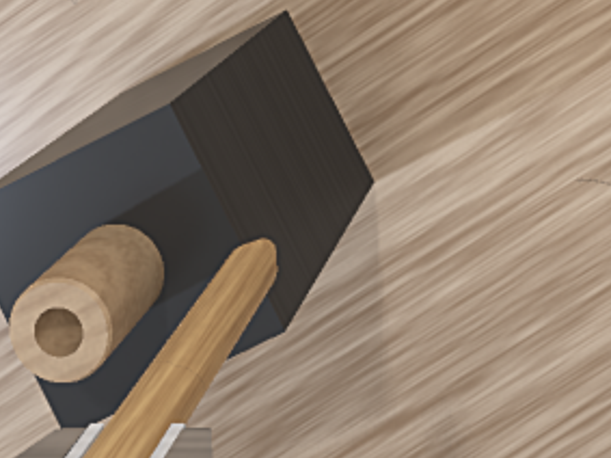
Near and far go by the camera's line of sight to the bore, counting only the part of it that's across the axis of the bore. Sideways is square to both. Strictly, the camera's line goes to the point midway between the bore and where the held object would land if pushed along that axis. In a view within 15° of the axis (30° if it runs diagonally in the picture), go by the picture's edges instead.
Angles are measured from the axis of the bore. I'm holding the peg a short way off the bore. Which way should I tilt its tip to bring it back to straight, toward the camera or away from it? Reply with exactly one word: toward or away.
toward

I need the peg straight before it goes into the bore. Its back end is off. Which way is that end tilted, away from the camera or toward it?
Toward the camera.

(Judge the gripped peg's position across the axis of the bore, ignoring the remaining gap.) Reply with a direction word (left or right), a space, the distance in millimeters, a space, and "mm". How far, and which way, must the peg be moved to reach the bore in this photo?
left 12.2 mm

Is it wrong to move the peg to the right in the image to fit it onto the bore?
Yes

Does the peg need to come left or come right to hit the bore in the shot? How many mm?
Left, 12.2 mm

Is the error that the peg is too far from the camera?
No

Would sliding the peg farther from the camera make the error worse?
No
